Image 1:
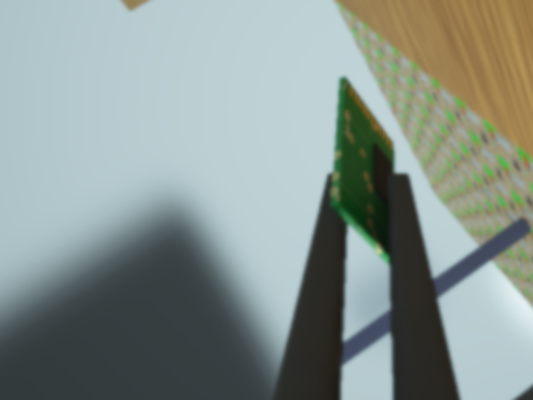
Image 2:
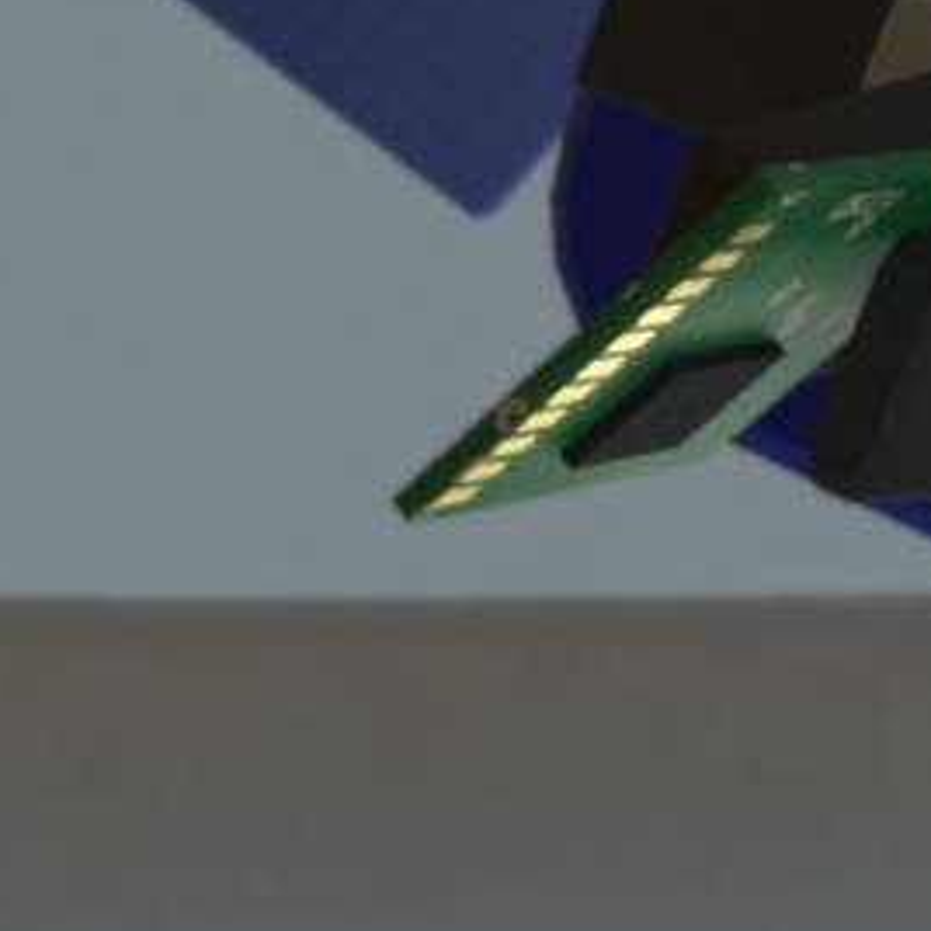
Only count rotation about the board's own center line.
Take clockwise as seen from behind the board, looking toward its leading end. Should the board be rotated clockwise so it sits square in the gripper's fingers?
yes
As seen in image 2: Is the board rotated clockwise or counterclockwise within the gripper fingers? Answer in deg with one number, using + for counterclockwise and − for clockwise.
-28
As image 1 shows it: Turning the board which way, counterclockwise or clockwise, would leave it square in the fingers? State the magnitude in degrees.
clockwise, 28°
